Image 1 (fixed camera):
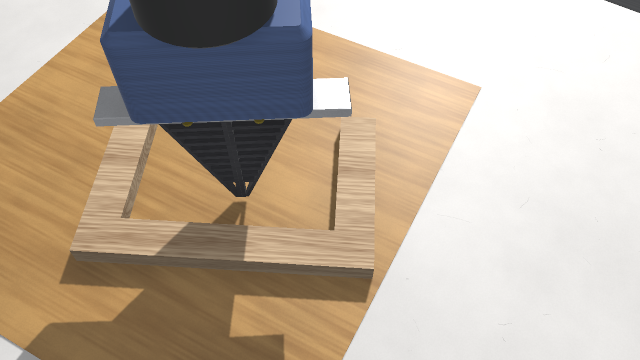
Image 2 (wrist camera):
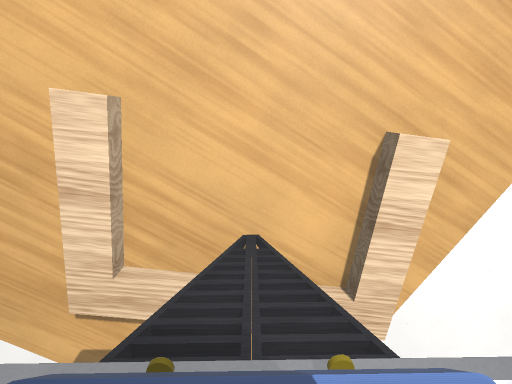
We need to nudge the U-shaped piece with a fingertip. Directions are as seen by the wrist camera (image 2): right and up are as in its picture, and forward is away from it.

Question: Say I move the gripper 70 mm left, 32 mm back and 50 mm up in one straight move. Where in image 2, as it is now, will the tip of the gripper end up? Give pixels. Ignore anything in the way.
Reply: (70, 124)

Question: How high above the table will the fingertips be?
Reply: 20 mm

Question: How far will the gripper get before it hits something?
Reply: All the way
